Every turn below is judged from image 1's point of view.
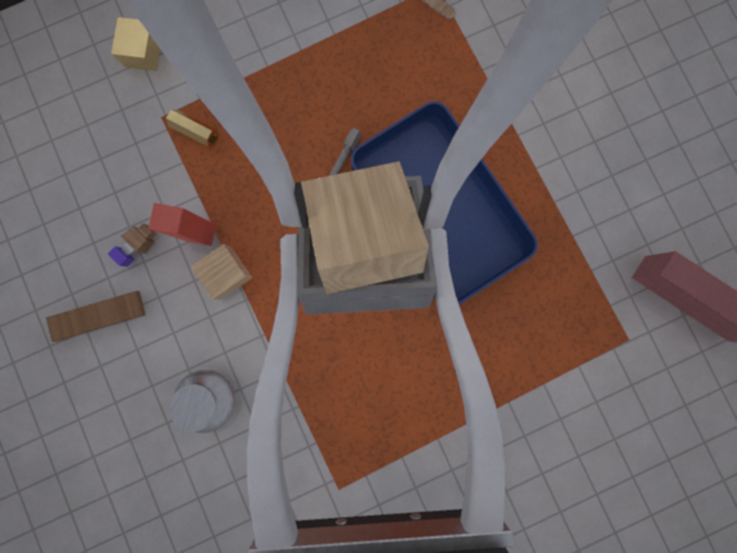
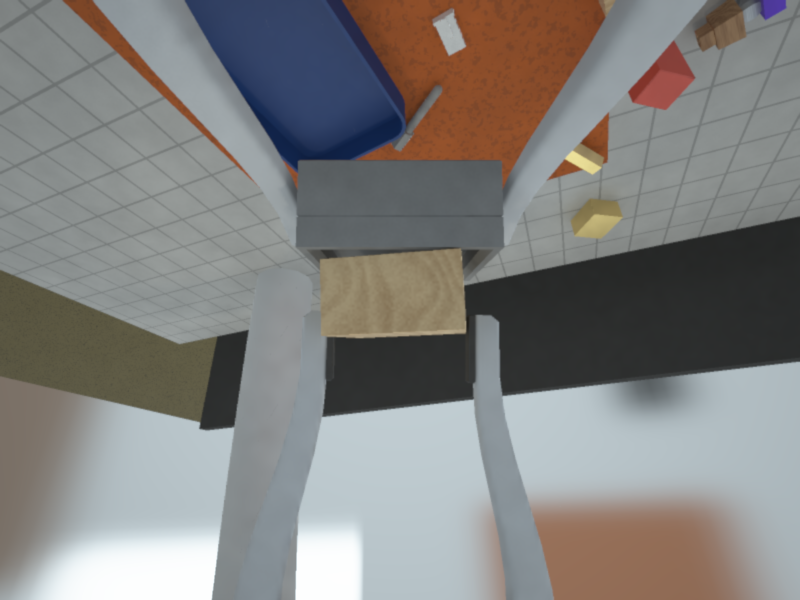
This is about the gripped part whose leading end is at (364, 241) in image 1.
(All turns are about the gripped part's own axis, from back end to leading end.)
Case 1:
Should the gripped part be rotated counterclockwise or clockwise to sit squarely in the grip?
Clockwise
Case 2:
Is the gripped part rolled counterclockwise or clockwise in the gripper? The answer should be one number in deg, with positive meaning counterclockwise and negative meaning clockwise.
13
